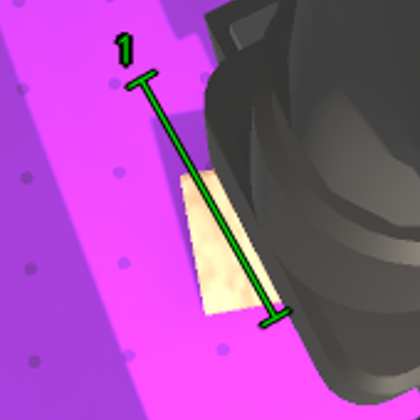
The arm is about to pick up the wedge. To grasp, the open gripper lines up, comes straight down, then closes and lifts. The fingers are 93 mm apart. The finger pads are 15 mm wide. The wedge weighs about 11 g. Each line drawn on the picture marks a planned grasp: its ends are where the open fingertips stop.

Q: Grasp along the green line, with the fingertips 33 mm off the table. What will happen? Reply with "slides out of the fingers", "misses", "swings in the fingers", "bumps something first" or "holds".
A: misses
